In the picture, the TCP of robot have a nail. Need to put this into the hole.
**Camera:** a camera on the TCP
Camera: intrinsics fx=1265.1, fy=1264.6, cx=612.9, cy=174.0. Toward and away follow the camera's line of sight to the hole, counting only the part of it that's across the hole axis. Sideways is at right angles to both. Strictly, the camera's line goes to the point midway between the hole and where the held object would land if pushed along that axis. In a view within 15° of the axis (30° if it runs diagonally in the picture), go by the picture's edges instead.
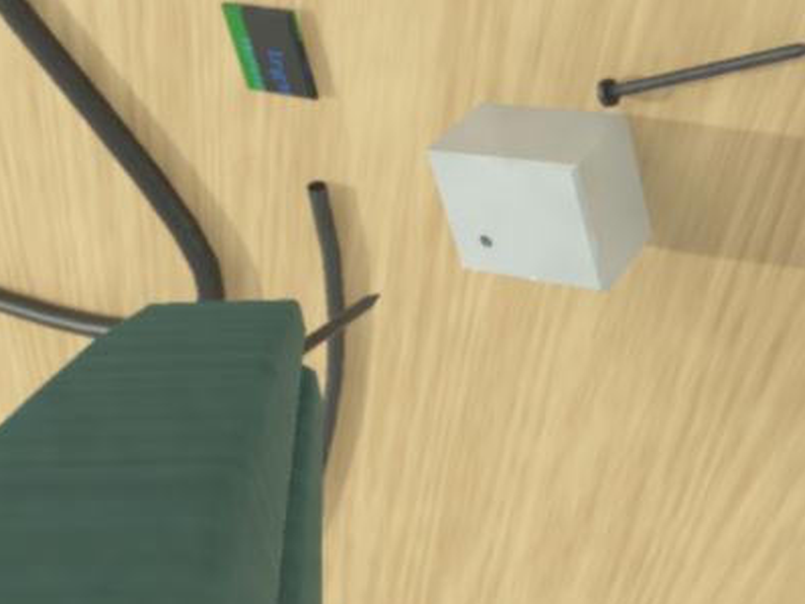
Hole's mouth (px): (486, 241)
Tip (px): (380, 294)
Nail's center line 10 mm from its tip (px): (337, 323)
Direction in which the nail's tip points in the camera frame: [0.40, -0.31, 0.86]
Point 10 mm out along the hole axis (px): (448, 280)
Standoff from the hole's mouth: 20.5 mm
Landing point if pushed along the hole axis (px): (463, 212)
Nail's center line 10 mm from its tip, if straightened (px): (334, 339)

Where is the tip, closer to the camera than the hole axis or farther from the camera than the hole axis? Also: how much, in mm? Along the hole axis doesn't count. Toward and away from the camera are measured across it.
1.1 mm closer

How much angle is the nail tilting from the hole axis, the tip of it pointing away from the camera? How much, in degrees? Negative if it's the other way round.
+14

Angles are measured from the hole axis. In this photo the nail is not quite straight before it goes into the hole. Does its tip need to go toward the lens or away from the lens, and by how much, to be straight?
Toward the lens, 14°
